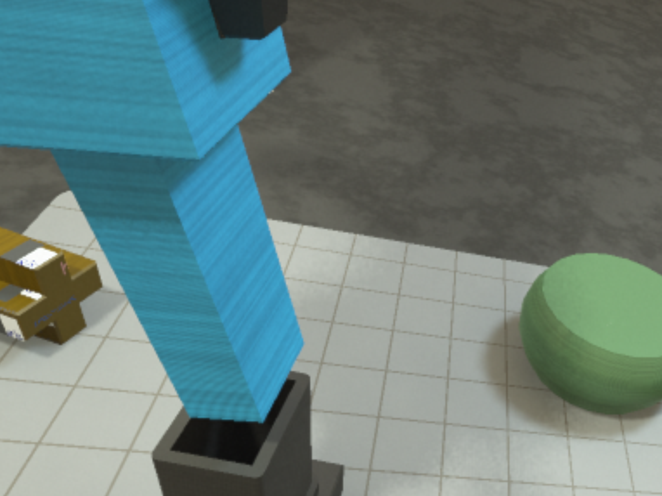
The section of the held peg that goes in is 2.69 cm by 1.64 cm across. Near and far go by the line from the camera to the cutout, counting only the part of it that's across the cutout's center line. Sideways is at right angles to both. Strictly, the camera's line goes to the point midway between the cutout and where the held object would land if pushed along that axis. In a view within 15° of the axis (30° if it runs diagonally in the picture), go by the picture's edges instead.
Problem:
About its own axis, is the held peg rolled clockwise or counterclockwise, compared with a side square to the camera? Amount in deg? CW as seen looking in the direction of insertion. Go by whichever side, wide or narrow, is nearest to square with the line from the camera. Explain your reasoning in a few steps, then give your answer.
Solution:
Across its lower end, its midline runs from (216, 375) to (285, 380)
Square to the camera, that would run from (213, 389) to (286, 366)
So it's rolled about 35° clockwise
Answer: clockwise, 35°

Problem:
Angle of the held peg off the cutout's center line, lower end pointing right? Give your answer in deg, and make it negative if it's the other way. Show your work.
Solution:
Lower end at (250, 378)
50 mm back along its center line: (174, 186)
If it were straight, that would be at (231, 195)
The difference has a component of 57.1 px left
At about 6.14 px/mm, that's 57.1 / 6.14 = 9.3 mm
Its top leans asin(9.3 / 50) = 11° that way, so its lower end points right
Answer: 11

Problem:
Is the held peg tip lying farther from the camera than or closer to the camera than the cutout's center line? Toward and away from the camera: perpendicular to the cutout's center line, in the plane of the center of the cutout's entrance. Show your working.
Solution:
Lower end at (250, 378), cutout at (237, 412)
Gap along the axis ≈ 9.8 mm
Pushed straight in, it lands at (253, 405)
Its miss has a component of 5.9 px farther from the camera
Scale that way ≈ 3.02 px/mm
Offset = 5.9 / 3.02 = 2.0 mm
Answer: farther
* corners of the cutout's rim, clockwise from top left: (224, 365), (296, 380), (252, 465), (169, 450)
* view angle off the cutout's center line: 41°
